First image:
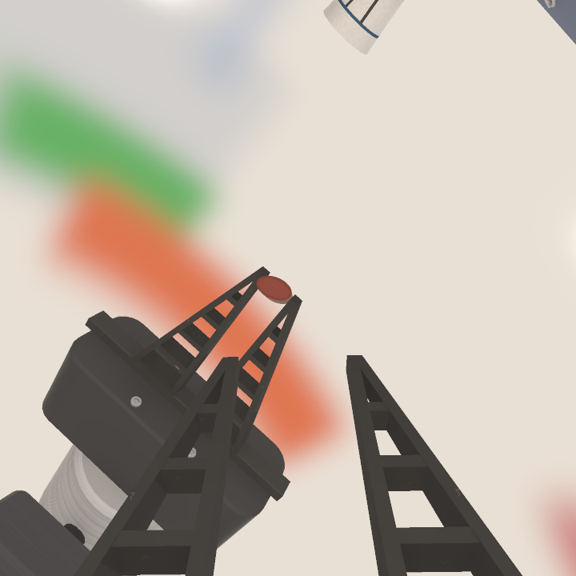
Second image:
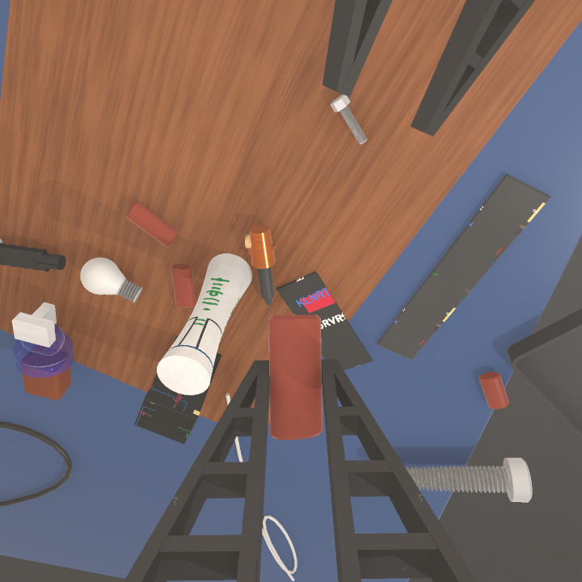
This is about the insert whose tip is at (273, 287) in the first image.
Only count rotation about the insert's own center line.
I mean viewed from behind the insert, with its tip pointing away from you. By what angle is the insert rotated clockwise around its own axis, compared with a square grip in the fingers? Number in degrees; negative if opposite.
18
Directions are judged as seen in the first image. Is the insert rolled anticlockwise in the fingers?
yes
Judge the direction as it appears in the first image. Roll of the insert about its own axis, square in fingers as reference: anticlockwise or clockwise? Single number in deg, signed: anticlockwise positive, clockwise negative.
18
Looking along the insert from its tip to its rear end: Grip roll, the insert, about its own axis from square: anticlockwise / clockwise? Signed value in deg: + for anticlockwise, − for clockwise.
18
